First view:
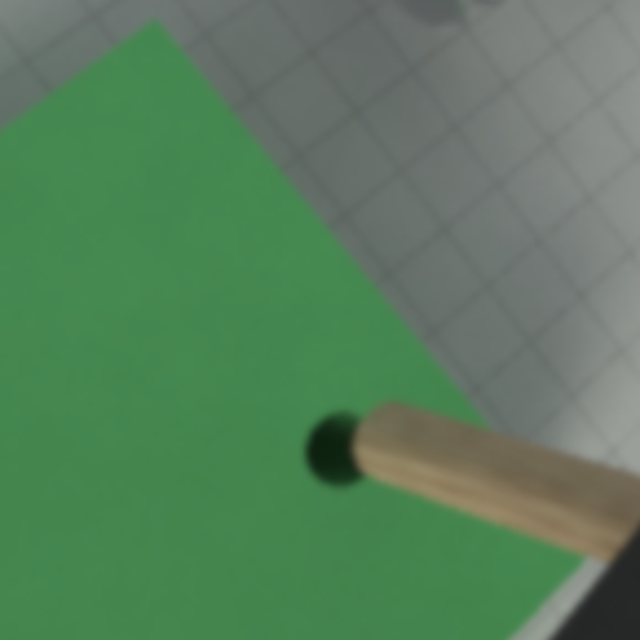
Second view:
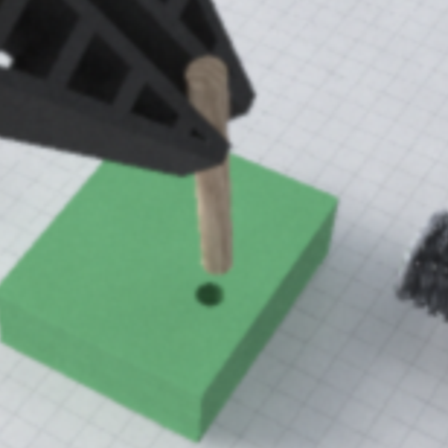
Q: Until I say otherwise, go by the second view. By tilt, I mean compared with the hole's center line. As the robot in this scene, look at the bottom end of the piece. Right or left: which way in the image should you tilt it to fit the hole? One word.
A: left

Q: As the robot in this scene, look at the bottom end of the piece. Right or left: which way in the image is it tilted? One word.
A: right

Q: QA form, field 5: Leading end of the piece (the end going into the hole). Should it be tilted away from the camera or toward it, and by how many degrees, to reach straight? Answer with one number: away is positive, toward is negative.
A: -13.4°

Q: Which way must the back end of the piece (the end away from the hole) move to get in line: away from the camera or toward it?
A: Away from the camera

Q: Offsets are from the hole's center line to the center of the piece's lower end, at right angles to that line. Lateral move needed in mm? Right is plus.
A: -1.2 mm

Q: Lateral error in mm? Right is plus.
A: 1.2 mm

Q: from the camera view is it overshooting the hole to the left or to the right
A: to the right
